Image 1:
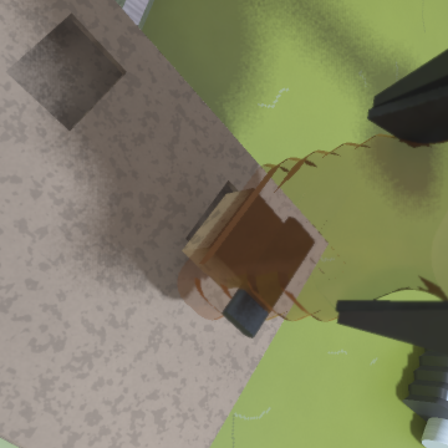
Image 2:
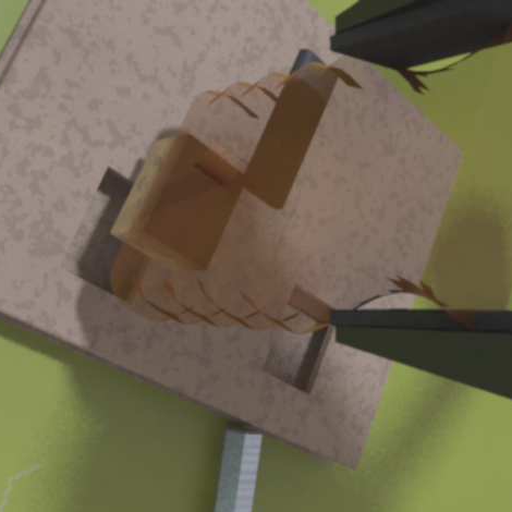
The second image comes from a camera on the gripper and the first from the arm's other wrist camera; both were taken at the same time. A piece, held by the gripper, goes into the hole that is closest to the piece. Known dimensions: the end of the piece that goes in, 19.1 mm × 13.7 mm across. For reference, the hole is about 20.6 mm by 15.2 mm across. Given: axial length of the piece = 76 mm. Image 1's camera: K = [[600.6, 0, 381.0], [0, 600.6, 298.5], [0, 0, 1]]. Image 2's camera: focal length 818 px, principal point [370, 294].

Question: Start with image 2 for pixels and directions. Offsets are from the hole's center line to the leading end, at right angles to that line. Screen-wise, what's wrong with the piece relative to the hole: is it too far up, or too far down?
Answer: It's too far up on the screen.
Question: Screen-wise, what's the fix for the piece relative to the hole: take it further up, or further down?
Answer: Take it further down on the screen.
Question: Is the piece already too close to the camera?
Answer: No
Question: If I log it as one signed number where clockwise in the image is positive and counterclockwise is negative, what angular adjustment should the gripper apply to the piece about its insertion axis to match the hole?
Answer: -2°
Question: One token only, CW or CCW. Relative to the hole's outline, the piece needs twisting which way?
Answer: CCW
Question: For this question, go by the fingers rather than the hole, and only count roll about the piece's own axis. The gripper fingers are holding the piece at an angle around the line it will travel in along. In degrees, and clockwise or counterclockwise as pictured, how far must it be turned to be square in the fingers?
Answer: 27 degrees, counterclockwise
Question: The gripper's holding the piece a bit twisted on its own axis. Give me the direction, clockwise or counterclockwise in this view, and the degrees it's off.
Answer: Clockwise, 27°
